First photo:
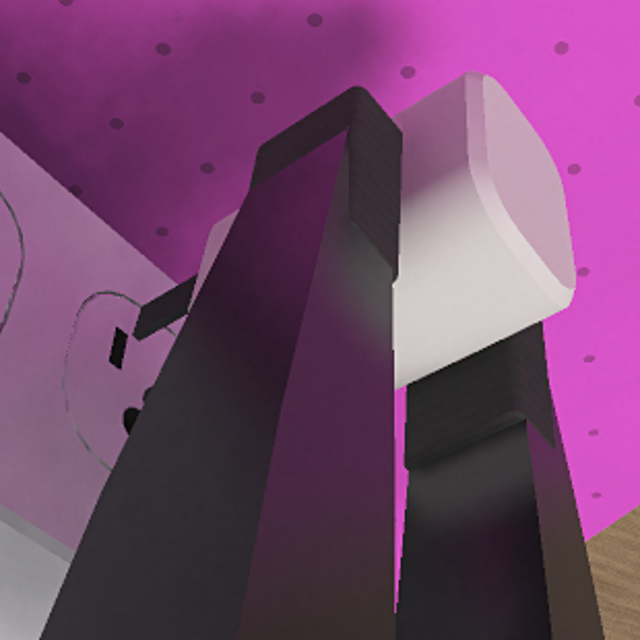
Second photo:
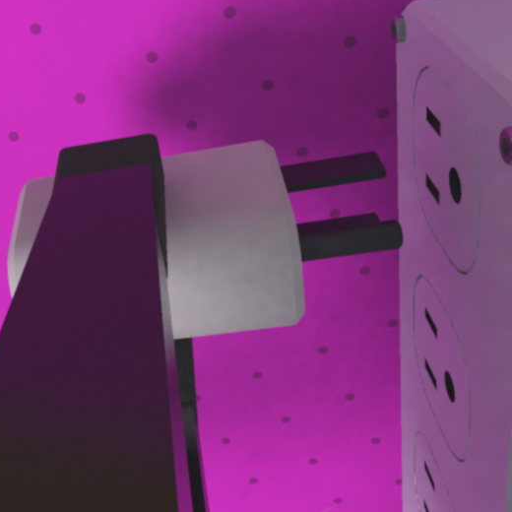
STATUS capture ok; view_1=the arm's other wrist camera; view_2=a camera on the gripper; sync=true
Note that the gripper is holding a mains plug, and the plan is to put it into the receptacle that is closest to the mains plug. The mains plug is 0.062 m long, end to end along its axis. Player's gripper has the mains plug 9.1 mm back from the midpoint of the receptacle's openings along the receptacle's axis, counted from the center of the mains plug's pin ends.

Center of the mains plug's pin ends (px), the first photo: (160, 375)
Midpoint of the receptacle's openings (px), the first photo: (142, 395)
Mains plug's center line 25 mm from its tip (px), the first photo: (293, 304)
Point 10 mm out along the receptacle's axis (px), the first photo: (188, 370)
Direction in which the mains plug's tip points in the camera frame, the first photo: [-0.77, 0.44, 0.46]
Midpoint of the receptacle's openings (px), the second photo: (442, 169)
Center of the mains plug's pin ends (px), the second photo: (389, 212)
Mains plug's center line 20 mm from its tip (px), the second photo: (265, 230)
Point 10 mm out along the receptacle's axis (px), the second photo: (377, 179)
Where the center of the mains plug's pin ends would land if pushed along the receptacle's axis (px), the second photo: (449, 203)
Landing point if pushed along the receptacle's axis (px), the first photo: (117, 398)
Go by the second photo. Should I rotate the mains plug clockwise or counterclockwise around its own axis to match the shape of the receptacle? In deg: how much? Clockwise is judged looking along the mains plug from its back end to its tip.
5° counterclockwise
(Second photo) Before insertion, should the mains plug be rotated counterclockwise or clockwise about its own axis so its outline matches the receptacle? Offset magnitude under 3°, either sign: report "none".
Counterclockwise
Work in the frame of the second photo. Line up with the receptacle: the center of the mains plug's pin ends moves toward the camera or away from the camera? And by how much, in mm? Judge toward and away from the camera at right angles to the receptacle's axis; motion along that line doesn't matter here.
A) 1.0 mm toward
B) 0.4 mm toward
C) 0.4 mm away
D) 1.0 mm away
D
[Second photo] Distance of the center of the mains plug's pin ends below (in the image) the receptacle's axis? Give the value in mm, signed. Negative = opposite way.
+5.8
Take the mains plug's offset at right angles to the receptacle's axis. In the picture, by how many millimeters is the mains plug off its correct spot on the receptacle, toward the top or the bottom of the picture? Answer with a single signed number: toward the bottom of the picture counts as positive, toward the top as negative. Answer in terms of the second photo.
+5.8 mm
